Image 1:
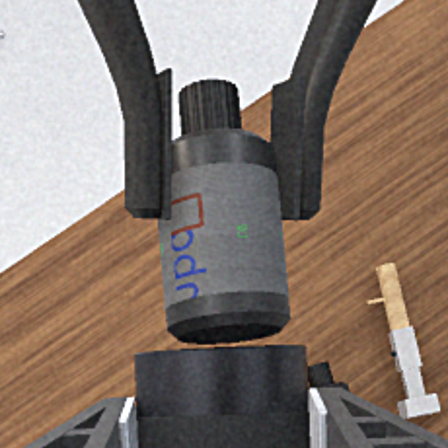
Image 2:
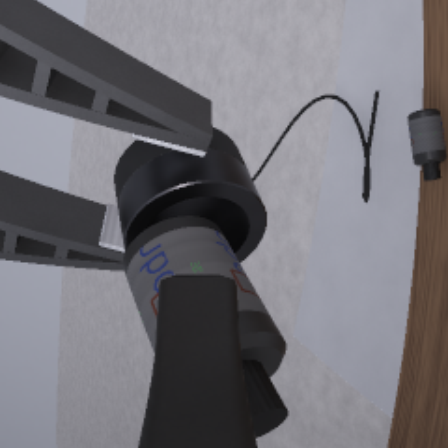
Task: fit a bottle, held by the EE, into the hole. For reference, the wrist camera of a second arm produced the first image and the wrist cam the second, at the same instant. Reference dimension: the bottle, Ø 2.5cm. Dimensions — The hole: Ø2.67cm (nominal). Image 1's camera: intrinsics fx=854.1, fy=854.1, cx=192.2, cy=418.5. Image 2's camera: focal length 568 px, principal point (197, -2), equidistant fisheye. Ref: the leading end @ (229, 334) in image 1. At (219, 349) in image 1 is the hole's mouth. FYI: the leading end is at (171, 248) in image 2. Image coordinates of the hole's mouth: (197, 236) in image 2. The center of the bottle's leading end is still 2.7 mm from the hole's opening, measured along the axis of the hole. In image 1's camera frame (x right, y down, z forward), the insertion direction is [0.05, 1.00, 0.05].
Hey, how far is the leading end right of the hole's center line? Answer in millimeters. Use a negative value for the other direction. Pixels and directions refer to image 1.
+2
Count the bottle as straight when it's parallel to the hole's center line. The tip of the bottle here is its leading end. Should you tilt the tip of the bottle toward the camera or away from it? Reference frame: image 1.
away
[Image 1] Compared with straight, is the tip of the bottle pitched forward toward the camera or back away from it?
The tip is pitched forward toward the camera.
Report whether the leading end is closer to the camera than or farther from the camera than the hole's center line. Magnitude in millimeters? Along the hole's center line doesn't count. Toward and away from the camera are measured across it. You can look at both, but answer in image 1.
closer, 7 mm
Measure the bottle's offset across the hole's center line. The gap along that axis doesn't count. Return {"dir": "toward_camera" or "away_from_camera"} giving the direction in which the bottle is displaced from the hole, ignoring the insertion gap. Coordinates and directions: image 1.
{"dir": "toward_camera"}
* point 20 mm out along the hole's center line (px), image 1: (215, 253)
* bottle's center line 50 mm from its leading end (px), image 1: (208, 95)
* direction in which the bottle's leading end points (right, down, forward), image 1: [0.08, 0.99, -0.08]
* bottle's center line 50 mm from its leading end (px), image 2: (257, 424)
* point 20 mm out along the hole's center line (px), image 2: (216, 298)
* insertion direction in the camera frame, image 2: [-0.21, -0.38, 0.90]
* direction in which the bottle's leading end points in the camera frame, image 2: [-0.34, -0.36, 0.87]
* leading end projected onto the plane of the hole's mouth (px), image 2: (169, 240)
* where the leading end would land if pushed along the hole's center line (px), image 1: (230, 348)
